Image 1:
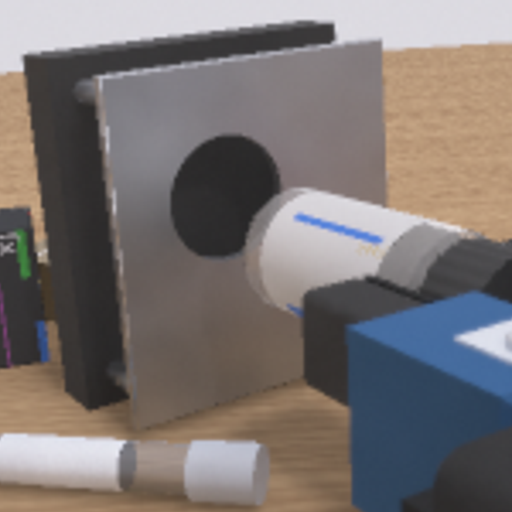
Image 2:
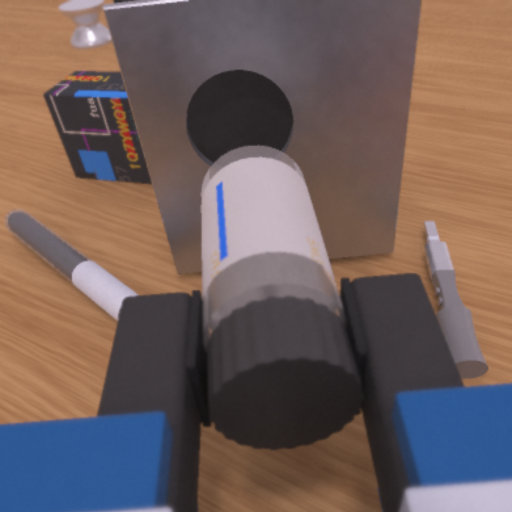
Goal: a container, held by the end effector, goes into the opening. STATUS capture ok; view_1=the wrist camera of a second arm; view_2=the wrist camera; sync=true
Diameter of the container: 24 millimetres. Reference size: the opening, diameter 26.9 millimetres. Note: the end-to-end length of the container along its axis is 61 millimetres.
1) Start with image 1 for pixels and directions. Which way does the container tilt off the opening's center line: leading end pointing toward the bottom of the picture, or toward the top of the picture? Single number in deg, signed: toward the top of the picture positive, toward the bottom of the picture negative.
-1
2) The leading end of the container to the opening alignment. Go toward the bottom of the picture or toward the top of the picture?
Up
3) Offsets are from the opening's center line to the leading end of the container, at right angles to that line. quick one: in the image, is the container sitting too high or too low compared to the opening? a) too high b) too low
b
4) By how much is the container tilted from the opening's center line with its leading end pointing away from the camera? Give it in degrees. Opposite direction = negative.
-3
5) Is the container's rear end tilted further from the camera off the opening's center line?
Yes
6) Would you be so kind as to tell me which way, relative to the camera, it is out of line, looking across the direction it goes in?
Away from the camera
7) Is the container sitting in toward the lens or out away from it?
out
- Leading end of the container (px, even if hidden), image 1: (288, 246)
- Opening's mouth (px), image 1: (227, 198)
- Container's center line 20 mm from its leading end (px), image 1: (353, 267)
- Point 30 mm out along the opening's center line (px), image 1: (308, 226)
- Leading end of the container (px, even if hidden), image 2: (253, 190)
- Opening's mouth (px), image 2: (240, 126)
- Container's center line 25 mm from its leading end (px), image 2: (263, 257)
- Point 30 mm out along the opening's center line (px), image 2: (241, 190)
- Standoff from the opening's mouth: 19.6 mm
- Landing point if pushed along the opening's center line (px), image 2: (251, 150)
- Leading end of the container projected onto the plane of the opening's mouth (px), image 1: (238, 226)
